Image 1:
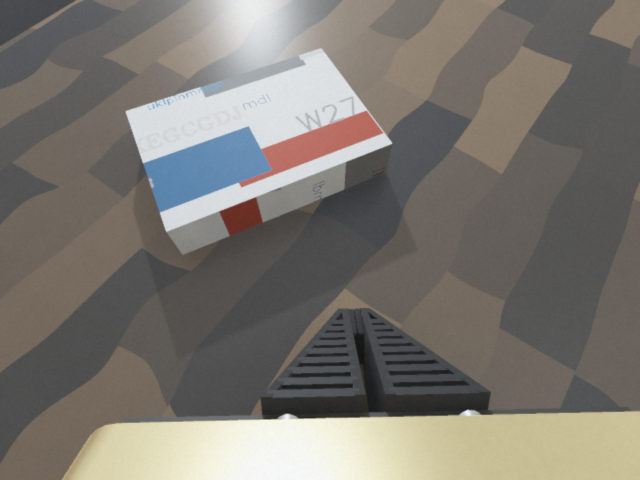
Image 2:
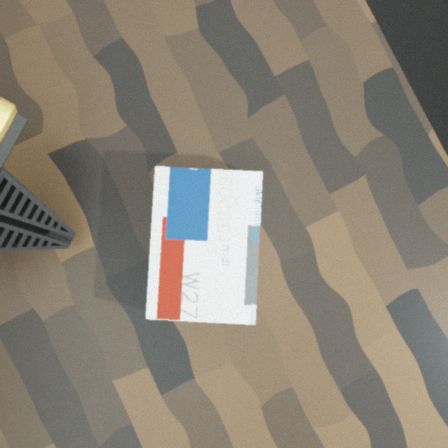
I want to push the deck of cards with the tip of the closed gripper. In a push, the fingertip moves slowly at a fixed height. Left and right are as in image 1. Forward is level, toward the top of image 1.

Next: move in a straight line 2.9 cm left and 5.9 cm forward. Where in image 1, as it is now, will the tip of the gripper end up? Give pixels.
[274, 177]

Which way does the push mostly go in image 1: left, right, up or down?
up

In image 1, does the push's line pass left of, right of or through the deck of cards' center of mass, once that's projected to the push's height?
Through it

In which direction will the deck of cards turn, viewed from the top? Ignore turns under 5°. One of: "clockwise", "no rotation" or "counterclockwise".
no rotation

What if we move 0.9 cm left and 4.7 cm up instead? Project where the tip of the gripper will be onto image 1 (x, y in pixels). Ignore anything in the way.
[327, 260]
